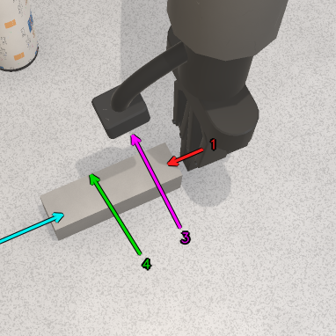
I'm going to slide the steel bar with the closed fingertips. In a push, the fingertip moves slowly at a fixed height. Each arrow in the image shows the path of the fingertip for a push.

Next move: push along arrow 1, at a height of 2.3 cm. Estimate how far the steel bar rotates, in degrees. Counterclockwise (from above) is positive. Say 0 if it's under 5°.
0
